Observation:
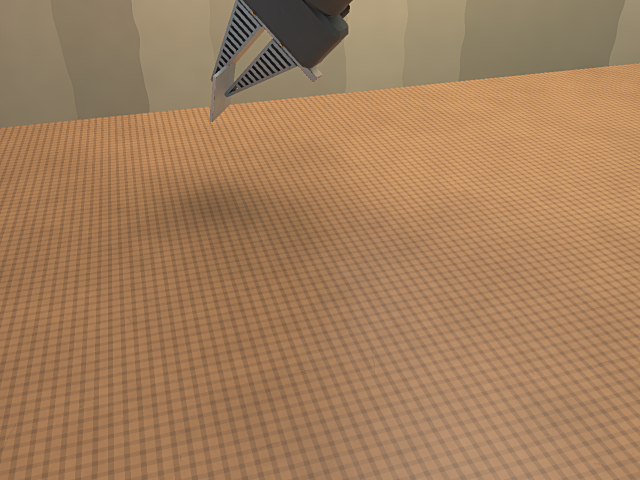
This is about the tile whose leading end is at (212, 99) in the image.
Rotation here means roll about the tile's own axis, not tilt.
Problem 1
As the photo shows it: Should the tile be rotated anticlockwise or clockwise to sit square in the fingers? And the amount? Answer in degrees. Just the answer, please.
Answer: clockwise, 29 deg
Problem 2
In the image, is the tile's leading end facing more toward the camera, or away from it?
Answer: toward
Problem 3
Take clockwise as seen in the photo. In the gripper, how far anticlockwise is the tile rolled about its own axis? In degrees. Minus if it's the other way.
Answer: +29
